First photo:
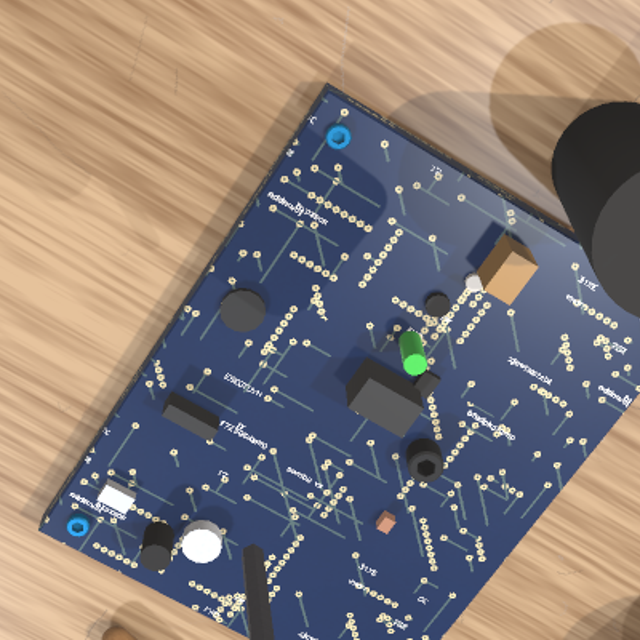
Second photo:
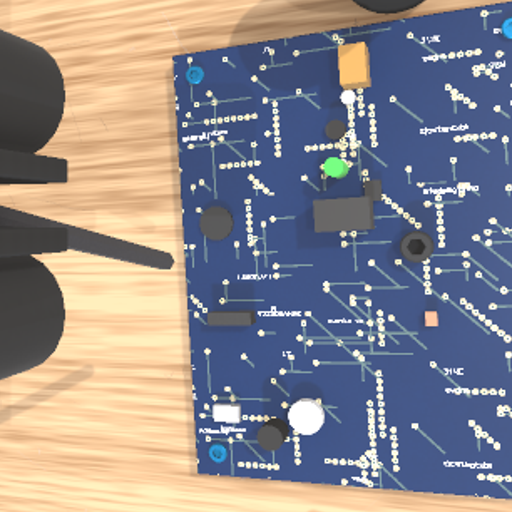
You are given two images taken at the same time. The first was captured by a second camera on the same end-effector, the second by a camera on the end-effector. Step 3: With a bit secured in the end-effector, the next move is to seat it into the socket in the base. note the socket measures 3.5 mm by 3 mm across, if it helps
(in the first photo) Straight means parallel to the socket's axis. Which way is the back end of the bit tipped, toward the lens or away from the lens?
Toward the lens

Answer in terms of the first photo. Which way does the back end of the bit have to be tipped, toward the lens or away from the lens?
Away from the lens

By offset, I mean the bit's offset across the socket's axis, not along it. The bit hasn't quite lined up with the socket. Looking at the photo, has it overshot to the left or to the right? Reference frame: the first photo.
It has overshot to the left.

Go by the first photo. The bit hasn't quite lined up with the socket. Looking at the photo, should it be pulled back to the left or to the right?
It should be pulled back to the right.

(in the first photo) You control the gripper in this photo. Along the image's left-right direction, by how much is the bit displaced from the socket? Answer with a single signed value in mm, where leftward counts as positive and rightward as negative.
+27.0 mm

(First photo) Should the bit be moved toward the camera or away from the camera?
away from the camera

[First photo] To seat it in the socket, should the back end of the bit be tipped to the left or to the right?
left
